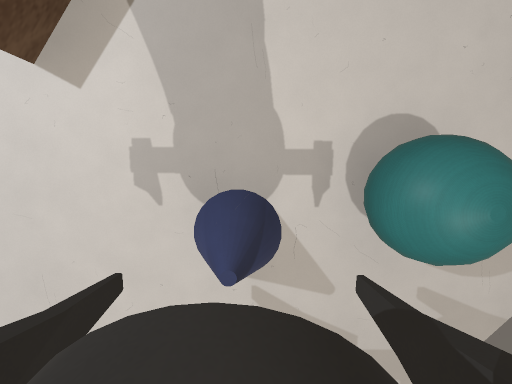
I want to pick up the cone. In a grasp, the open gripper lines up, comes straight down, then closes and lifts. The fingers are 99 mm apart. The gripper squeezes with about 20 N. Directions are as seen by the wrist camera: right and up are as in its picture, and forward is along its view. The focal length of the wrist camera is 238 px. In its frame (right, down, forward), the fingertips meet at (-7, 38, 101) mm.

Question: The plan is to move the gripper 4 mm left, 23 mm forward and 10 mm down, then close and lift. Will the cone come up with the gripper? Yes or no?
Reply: No
